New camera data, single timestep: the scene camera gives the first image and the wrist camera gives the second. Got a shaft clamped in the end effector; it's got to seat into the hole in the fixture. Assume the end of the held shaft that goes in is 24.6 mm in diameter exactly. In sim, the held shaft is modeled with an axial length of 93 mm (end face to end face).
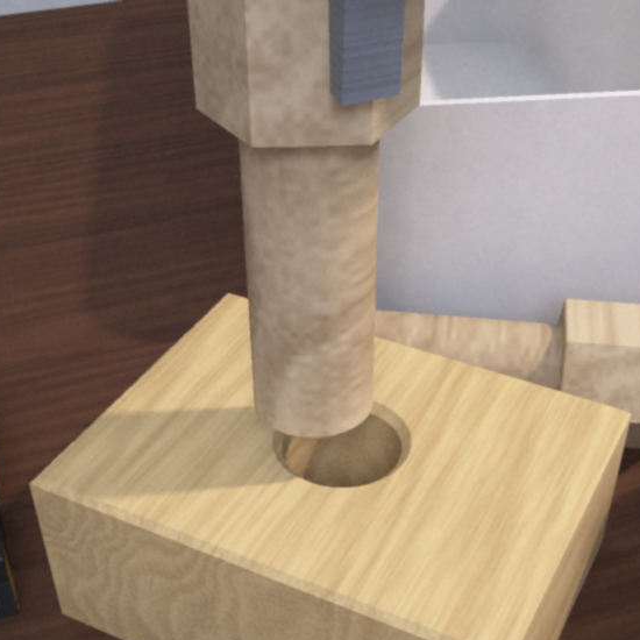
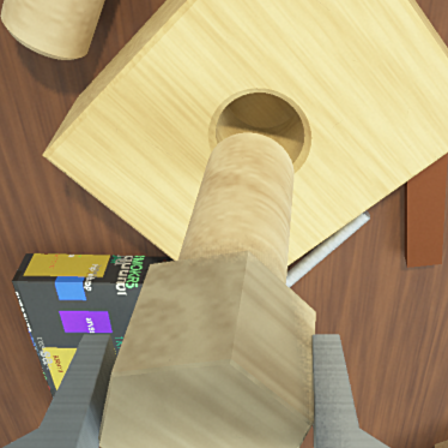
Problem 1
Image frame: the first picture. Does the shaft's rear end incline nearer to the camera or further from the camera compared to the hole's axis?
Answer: Further
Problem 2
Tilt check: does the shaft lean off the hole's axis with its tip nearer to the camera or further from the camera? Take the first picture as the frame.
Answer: Nearer
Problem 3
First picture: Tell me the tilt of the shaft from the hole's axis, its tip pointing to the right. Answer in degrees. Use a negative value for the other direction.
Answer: 0.0
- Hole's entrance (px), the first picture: [341, 439]
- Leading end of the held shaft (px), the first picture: [313, 408]
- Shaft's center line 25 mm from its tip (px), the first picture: [312, 304]
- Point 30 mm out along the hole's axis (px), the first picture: [342, 323]
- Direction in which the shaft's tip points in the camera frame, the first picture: [0.00, 0.78, 0.62]
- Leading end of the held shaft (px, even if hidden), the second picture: [251, 171]
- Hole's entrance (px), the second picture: [260, 139]
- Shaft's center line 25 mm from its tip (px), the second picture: [242, 218]
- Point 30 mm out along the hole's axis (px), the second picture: [256, 194]
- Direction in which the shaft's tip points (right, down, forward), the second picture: [0.04, -0.66, 0.75]
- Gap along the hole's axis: 8.4 mm
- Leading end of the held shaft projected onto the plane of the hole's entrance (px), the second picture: [252, 156]
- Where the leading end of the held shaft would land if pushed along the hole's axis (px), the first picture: [314, 438]
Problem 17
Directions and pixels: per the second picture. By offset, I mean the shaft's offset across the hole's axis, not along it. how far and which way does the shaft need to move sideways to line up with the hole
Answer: 1.8 mm right
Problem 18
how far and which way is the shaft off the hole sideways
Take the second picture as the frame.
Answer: 1.8 mm left
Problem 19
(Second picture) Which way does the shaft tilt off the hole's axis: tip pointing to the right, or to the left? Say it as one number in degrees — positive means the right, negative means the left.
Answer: 2.8
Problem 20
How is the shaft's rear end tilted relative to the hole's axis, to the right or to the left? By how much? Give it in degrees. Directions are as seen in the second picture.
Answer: 2.8° left
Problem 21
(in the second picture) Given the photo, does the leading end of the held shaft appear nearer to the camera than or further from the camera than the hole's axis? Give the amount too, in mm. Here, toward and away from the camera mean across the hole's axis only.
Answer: 5.6 mm further
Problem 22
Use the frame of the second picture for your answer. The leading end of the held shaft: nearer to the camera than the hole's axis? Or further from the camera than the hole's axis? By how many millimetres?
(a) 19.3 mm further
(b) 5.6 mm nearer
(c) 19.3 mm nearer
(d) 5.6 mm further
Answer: d
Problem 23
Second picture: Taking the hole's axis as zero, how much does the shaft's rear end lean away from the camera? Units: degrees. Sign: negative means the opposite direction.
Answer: -0.8
